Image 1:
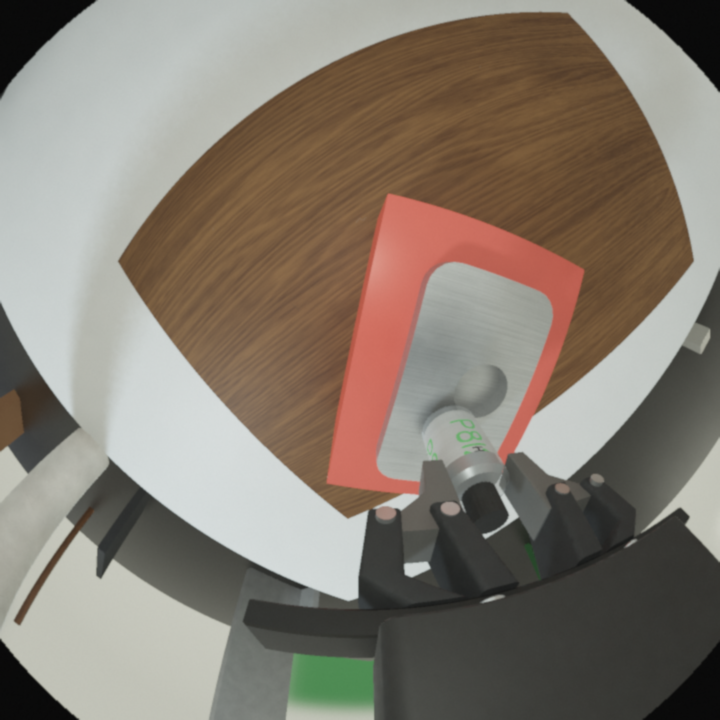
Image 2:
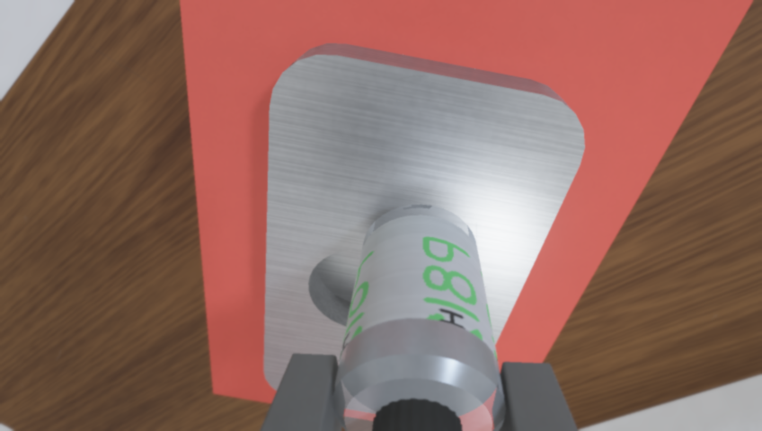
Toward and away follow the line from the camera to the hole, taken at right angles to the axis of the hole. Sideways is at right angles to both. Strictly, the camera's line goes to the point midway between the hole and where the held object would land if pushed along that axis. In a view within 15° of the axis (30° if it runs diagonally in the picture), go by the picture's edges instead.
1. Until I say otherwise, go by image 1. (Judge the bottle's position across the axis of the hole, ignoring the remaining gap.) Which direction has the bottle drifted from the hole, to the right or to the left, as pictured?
It has drifted to the left.
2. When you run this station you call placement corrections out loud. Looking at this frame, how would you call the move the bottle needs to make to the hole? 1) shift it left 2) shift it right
2
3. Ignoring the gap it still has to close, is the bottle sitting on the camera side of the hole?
No
